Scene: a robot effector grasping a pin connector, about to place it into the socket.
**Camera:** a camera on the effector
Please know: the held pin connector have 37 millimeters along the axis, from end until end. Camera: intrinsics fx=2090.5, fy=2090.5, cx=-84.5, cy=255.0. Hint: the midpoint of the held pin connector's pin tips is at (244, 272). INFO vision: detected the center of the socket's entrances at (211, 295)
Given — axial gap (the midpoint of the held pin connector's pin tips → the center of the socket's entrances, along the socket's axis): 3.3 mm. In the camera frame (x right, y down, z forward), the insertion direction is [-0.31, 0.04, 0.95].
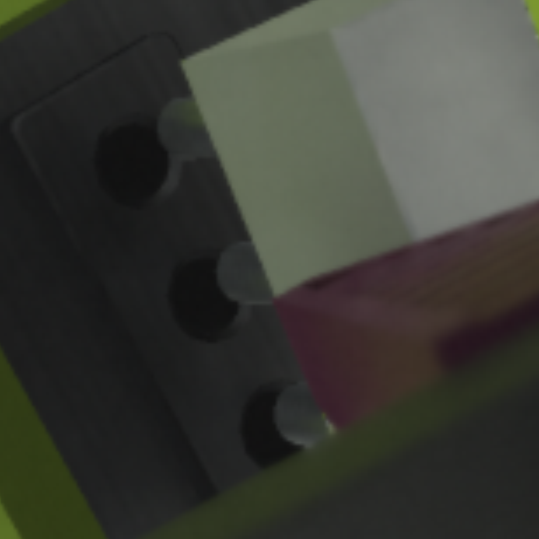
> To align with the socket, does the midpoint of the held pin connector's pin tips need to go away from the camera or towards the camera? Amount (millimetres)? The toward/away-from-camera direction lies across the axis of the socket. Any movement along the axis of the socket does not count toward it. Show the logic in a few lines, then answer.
Leading end at (244, 272), socket at (211, 295)
Gap along the axis ≈ 3.3 mm
Pushed straight in, it lands at (224, 273)
Its miss has a component of 15.2 px away from the camera
Scale that way ≈ 11.61 px/mm
Offset = 15.2 / 11.61 = 1.3 mm
Answer: towards, 1.3 mm

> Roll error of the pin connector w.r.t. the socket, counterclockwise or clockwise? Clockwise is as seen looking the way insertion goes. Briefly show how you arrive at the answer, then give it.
Across its leading end, its midline runs from (175, 102) to (311, 438)
Matched to the socket, that would run from (159, 110) to (326, 429)
So it's rolled about 6° clockwise
Answer: clockwise

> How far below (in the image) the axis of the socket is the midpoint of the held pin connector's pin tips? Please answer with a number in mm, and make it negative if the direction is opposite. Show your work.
Leading end at (244, 272), socket at (211, 295)
Gap along the axis ≈ 3.3 mm
Pushed straight in, it lands at (224, 273)
Its miss has a component of 20.4 px up in the image
Scale that way ≈ 12.81 px/mm
Offset = 20.4 / 12.81 = 1.6 mm
Answer: -1.6
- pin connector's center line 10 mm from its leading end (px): (308, 272)
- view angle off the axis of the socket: 26 degrees
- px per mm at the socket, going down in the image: 12.8
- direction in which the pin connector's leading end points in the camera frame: [-0.32, 0.00, 0.95]
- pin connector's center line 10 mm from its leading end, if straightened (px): (307, 267)
